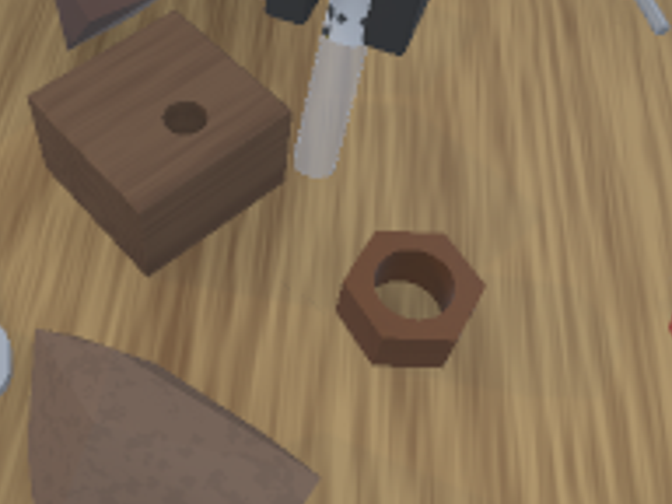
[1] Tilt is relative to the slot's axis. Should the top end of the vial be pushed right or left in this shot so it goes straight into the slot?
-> Left.
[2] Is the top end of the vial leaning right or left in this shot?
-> Right.
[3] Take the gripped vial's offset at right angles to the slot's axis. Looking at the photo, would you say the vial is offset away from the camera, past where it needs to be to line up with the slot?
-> No
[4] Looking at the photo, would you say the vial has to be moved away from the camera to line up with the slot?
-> Yes
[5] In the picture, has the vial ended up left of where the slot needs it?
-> No
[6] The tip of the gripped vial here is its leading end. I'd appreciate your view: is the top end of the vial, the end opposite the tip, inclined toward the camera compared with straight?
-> No
